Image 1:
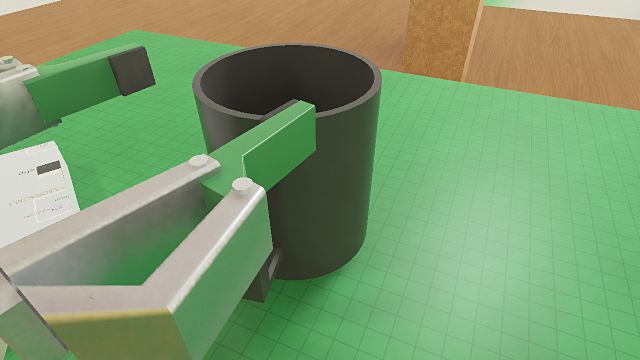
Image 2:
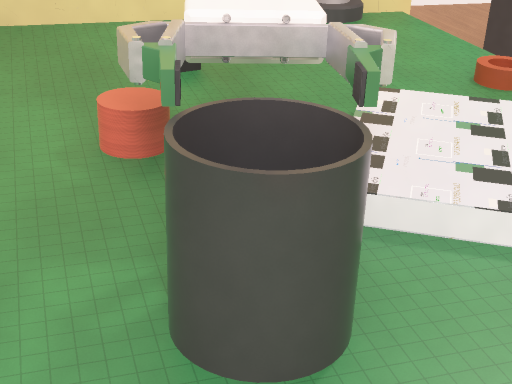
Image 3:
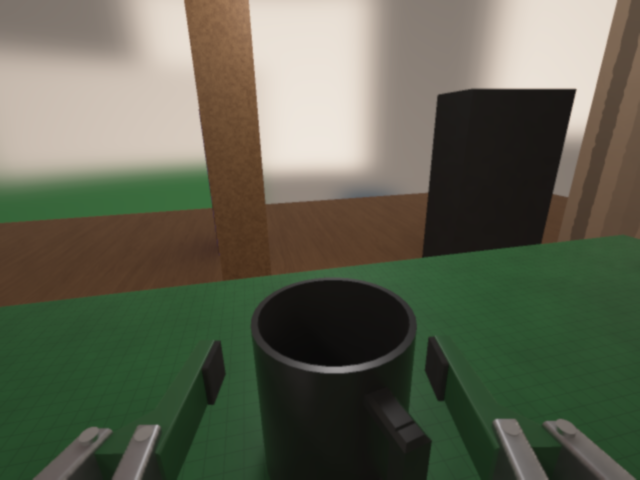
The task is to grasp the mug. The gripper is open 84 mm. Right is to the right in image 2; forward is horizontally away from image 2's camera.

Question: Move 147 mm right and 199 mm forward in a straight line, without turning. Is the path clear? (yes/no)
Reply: yes
